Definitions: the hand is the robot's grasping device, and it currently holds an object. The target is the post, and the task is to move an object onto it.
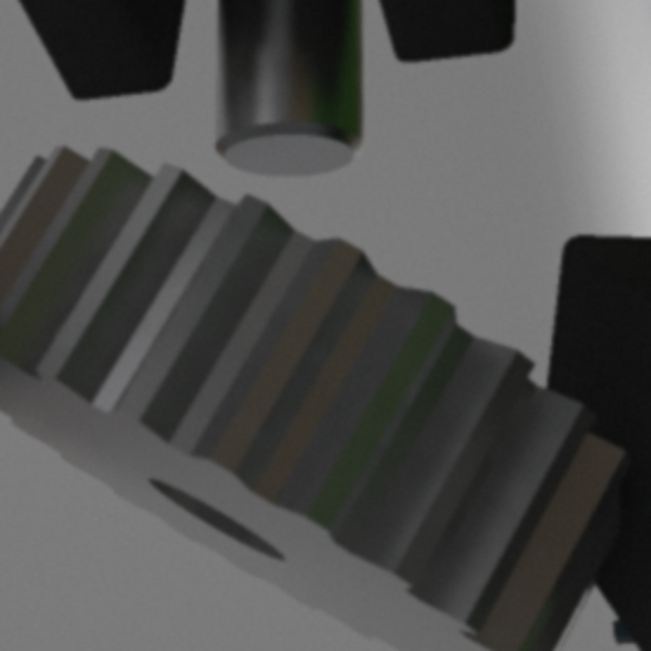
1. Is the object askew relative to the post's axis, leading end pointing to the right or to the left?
Right
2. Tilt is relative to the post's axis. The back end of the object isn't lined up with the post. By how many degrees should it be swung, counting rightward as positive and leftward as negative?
+29°
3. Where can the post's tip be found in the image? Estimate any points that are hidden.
(288, 156)
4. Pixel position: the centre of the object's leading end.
(318, 342)
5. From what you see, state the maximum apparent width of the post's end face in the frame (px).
129
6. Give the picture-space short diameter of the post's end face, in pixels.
42
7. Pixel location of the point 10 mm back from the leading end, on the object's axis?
(260, 442)
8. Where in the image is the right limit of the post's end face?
(354, 156)
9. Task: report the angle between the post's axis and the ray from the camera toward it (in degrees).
71
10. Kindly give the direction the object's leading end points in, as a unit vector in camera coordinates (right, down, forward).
[0.51, -0.84, 0.16]
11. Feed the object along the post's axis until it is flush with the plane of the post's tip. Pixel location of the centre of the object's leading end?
(319, 157)
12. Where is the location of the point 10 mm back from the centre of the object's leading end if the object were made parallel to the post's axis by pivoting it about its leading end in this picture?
(318, 459)
